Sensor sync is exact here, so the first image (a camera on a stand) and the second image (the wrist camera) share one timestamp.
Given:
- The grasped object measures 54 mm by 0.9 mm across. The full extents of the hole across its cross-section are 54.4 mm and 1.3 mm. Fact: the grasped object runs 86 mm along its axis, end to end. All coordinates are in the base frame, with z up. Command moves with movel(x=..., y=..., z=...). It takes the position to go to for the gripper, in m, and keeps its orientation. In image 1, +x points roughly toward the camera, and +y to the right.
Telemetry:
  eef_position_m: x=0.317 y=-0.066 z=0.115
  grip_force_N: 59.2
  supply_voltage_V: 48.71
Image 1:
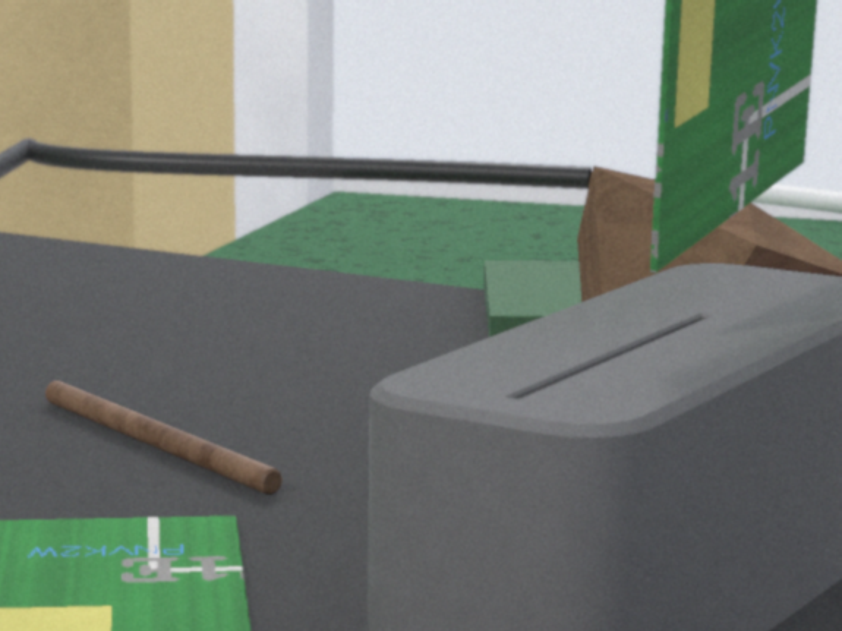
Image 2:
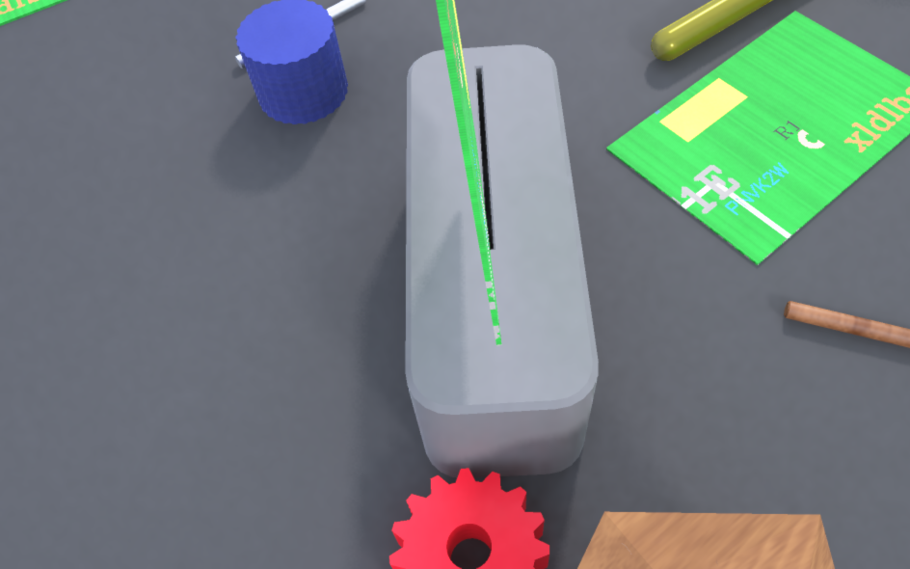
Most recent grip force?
59.2 N
